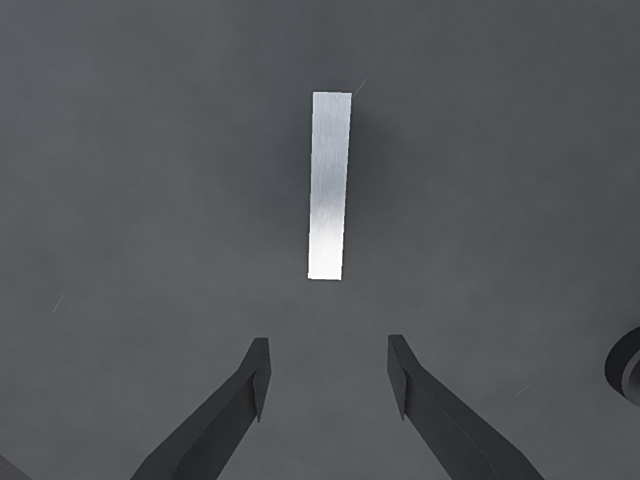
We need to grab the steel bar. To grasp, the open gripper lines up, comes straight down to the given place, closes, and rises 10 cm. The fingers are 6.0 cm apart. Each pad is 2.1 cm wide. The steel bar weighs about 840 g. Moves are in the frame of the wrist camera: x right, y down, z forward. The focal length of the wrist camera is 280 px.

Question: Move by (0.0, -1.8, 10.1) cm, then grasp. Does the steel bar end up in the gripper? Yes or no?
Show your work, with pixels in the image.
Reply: Open fingertips: (291, 286) and (359, 284)
Their height above the table: 1.5 cm
Way in: clear.
Between the pads: nothing. They close 0.2 cm to the side of it.
Answer: No

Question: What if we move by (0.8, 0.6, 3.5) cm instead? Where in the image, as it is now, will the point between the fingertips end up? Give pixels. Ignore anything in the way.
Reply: (339, 341)

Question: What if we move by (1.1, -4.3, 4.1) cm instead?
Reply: (342, 263)

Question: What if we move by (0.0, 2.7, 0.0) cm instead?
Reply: (328, 406)

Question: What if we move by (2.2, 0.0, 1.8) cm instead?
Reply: (365, 341)
